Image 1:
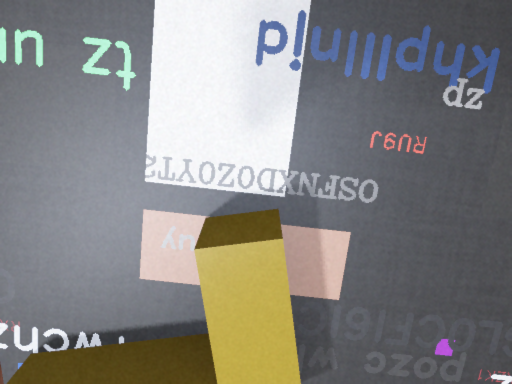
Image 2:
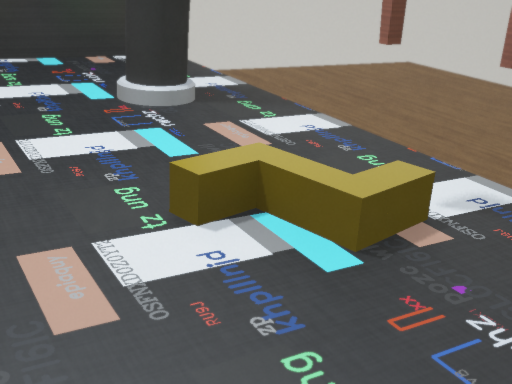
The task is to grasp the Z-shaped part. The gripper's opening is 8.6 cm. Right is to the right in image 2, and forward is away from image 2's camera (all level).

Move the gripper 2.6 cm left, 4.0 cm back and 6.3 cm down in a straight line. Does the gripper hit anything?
No.
